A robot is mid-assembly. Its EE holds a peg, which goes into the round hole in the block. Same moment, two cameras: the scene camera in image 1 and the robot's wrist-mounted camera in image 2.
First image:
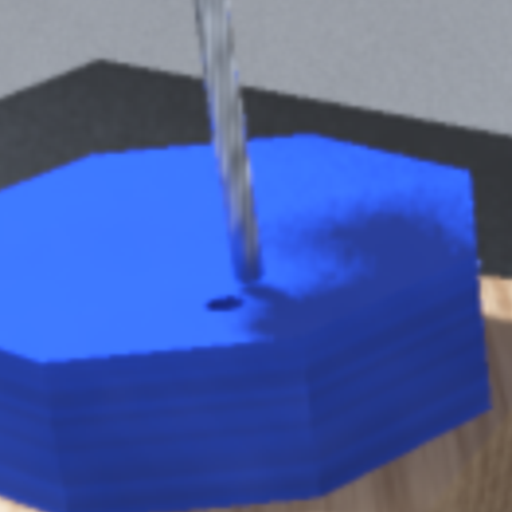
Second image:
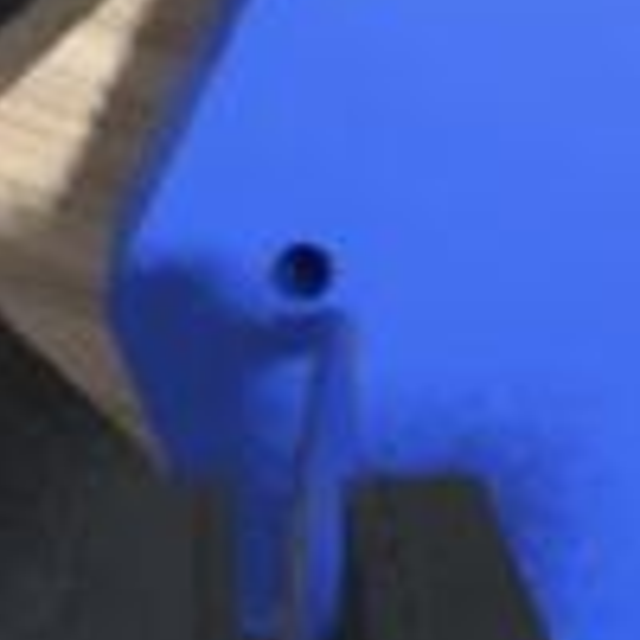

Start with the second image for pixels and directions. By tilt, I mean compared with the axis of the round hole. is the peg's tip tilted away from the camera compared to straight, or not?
yes
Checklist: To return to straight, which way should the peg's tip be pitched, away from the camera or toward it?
The tip should be pitched 4° toward the camera.
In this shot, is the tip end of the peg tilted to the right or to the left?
It's tilted to the right.
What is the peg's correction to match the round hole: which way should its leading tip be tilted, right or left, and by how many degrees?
Left, 6 degrees
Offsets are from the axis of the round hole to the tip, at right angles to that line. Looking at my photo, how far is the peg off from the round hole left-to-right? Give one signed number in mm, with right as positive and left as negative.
+2.1 mm
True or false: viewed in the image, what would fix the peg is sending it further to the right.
False
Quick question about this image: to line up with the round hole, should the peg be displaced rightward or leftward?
It should be displaced leftward.
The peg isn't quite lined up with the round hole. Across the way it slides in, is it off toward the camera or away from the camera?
away
